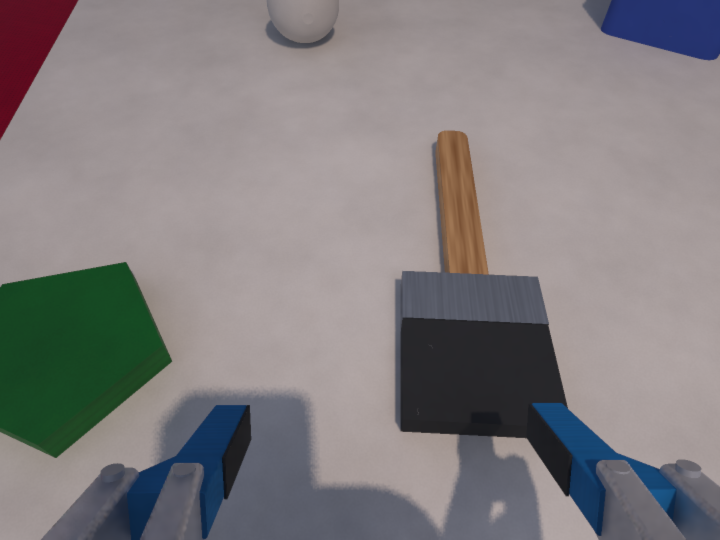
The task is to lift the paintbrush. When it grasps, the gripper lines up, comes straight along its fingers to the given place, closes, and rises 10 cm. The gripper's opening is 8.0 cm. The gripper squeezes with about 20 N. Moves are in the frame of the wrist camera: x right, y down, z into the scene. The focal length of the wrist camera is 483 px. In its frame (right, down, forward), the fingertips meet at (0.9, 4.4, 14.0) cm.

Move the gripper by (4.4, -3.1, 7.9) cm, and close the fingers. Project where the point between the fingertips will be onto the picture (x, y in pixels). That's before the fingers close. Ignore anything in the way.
(475, 297)

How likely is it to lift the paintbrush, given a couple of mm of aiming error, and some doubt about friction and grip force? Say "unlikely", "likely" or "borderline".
likely
